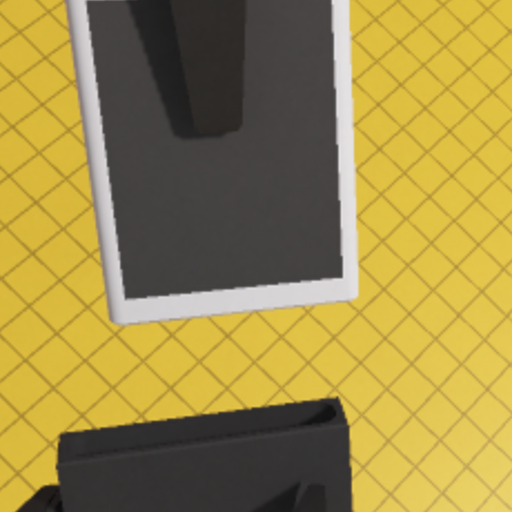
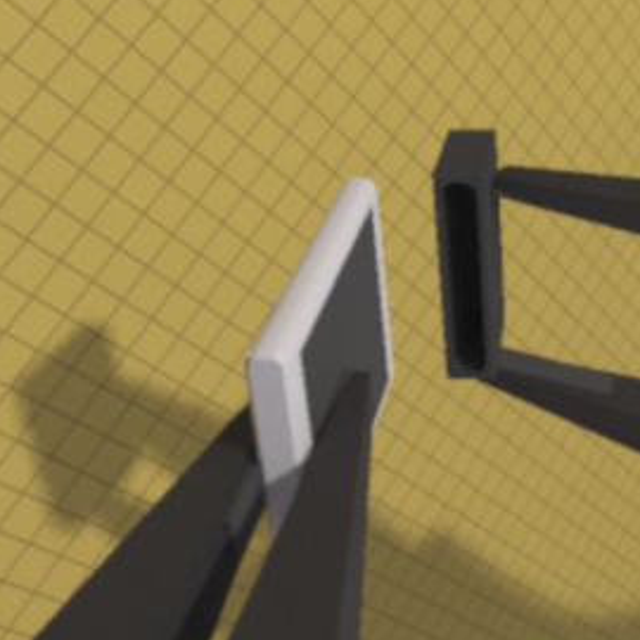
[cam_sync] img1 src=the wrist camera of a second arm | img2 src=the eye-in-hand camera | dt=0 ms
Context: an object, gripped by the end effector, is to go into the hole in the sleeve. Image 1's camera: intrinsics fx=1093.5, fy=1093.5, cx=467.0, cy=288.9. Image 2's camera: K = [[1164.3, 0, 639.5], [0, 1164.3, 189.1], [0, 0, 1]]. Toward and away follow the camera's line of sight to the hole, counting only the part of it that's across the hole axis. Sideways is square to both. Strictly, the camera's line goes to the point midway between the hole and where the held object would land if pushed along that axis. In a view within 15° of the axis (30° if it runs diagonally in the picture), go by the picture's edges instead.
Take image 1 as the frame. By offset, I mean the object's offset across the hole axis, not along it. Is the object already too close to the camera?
No

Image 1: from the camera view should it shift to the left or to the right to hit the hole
to the left

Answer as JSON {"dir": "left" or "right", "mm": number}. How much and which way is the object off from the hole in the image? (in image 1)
{"dir": "right", "mm": 7}

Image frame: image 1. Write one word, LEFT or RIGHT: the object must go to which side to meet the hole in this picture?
LEFT
